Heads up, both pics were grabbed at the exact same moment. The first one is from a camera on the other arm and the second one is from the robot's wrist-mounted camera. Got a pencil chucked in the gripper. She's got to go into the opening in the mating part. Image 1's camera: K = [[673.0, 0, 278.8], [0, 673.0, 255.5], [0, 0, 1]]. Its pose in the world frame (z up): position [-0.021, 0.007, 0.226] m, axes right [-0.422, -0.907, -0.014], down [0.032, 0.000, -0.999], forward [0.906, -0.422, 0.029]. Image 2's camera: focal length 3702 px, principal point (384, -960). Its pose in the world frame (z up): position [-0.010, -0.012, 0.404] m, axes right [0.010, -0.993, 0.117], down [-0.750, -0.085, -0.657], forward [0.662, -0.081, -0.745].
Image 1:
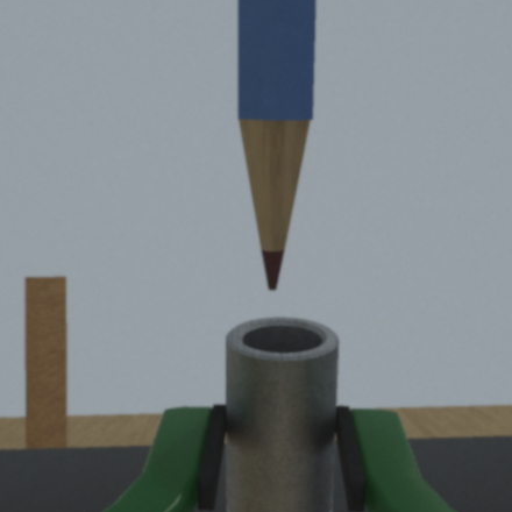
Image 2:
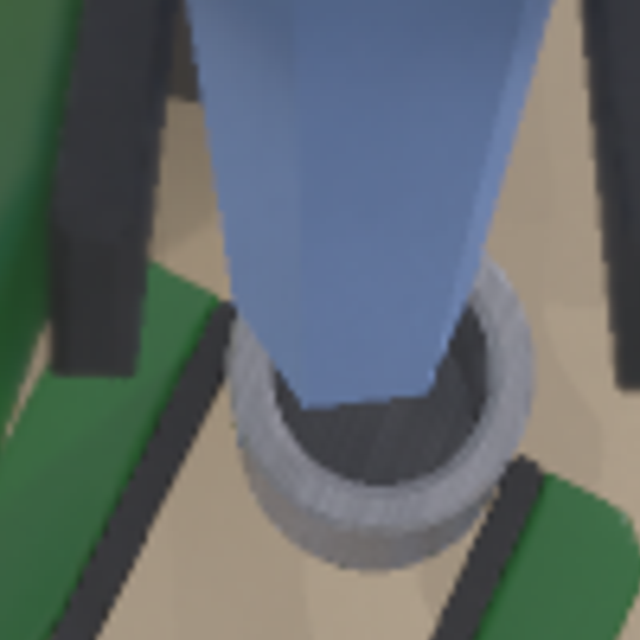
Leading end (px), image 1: (272, 289)
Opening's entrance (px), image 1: (282, 335)
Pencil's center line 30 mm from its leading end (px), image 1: (275, 61)
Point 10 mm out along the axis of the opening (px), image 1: (283, 266)
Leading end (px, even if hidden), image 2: (350, 351)
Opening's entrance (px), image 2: (381, 367)
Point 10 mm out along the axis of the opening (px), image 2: (384, 344)
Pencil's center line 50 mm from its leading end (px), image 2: (361, 192)
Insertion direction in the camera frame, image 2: [-0.02, 0.44, 0.90]
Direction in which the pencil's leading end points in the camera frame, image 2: [-0.02, 0.44, 0.90]
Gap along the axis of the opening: 7.0 mm
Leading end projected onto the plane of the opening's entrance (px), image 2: (349, 368)
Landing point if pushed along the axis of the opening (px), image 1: (271, 337)
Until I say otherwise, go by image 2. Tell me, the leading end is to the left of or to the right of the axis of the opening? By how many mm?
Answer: Left, 1.7 mm
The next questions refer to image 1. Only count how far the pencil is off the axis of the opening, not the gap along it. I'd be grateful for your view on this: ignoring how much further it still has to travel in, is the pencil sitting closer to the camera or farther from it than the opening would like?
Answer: closer
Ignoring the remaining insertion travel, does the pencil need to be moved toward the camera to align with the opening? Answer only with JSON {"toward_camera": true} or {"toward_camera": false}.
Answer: {"toward_camera": false}
